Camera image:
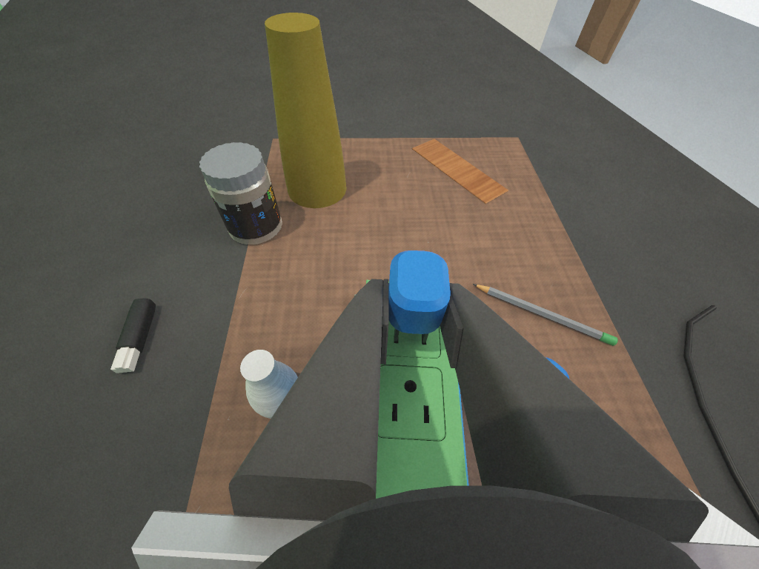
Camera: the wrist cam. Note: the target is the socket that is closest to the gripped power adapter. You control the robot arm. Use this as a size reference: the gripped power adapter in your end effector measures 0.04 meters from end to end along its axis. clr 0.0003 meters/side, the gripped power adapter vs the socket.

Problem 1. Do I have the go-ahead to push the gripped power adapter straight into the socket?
Yes. It's lined up and straight, so guide it straight in.
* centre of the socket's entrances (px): [410, 327]
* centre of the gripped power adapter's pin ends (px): [409, 326]
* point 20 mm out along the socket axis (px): [414, 304]
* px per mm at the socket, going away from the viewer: 1.9
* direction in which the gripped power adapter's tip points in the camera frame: [-0.03, 0.58, 0.81]
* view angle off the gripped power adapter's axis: 29 degrees
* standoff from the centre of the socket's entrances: 1.4 mm
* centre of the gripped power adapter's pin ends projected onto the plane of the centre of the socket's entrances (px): [409, 327]
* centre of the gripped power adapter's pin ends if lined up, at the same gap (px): [410, 325]
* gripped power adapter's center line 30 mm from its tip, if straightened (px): [417, 289]
